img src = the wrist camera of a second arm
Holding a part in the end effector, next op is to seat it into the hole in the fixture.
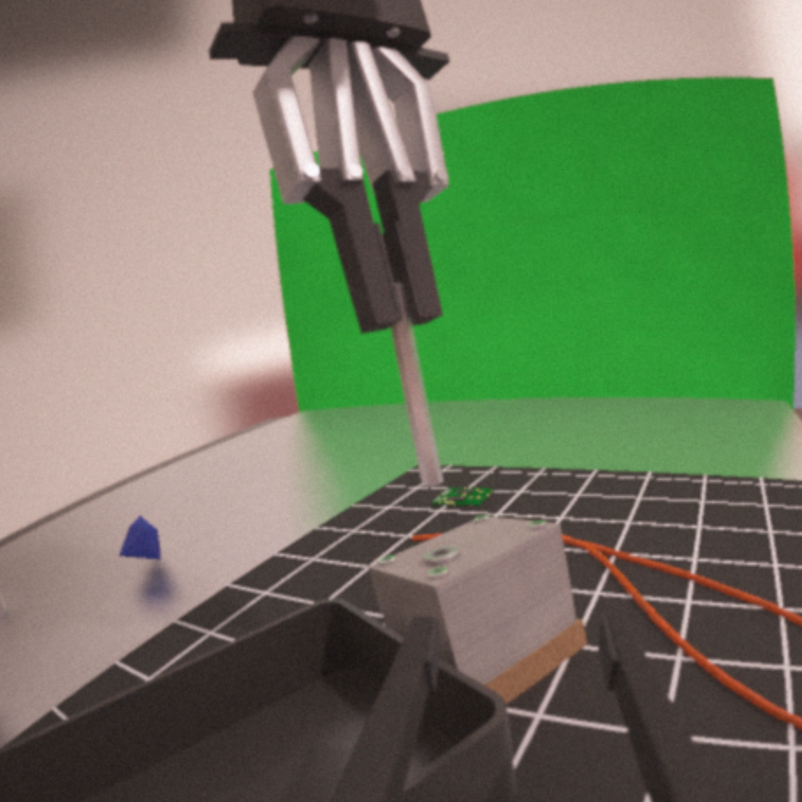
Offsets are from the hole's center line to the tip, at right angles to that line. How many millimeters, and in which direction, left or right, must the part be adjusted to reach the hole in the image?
3.0 mm, left

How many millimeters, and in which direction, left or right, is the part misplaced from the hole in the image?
3.0 mm, right

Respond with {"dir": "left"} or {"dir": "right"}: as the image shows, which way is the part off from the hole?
{"dir": "right"}

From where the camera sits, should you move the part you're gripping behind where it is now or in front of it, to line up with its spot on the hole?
In front
